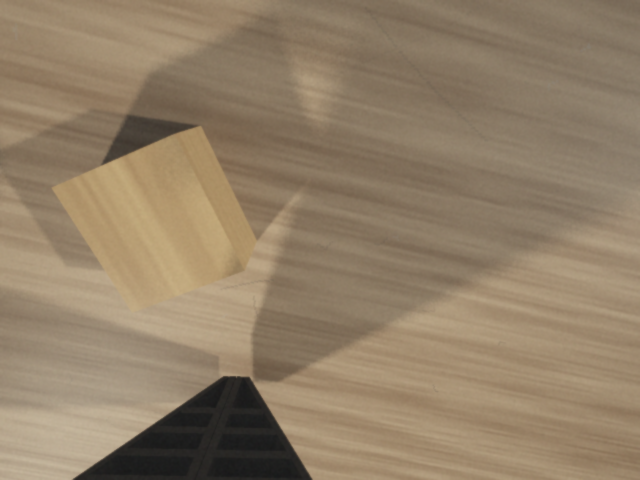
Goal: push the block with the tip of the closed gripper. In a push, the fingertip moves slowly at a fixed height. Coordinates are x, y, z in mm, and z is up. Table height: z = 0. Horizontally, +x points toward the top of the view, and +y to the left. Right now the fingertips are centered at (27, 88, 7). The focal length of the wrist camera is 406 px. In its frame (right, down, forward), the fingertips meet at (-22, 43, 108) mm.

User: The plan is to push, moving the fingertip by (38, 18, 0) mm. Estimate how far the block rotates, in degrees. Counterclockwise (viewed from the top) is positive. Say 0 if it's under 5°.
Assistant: -29

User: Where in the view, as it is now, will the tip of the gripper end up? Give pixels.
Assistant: (151, 271)

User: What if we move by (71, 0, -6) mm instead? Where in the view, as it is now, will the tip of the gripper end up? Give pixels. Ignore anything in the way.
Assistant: (219, 123)

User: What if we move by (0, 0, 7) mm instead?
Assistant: (232, 421)

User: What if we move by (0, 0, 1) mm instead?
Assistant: (237, 403)

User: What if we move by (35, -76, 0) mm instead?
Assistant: (547, 282)
